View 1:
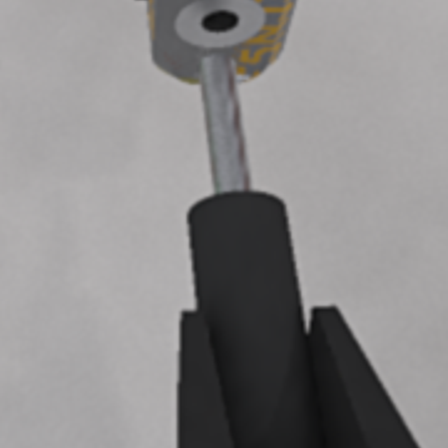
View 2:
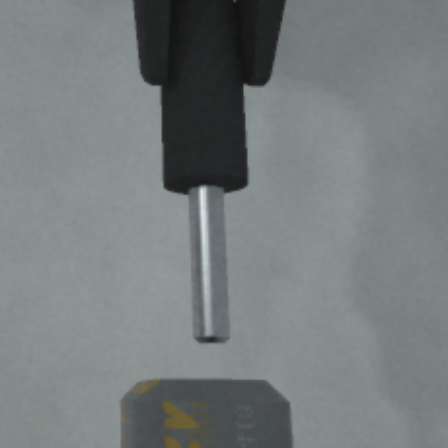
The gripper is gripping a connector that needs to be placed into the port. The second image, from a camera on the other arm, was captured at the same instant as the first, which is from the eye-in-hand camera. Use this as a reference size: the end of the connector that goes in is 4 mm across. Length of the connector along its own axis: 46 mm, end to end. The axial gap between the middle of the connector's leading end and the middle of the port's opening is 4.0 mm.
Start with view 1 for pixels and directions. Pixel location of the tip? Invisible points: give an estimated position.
(215, 60)

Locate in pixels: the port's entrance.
(220, 21)

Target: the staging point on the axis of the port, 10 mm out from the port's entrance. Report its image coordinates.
(231, 98)

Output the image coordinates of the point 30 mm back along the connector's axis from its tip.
(252, 335)

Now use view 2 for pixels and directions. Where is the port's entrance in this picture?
(209, 380)

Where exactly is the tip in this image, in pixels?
(211, 343)

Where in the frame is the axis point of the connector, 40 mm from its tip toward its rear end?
(198, 12)

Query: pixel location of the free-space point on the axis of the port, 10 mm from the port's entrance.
(205, 287)

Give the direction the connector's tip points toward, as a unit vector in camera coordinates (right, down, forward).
[-0.02, 0.96, -0.26]

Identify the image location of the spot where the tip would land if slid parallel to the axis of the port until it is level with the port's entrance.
(213, 381)

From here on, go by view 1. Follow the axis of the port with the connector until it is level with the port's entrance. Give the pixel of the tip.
(211, 30)

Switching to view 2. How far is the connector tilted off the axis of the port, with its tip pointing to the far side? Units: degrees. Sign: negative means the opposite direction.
0

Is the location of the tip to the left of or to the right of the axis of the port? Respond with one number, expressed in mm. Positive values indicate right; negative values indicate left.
0

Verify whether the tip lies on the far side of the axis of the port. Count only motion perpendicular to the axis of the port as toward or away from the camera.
Yes

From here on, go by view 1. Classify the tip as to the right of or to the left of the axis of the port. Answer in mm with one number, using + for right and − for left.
-1

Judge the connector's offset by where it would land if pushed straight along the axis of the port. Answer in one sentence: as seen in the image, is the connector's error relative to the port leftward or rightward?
Its error is leftward.
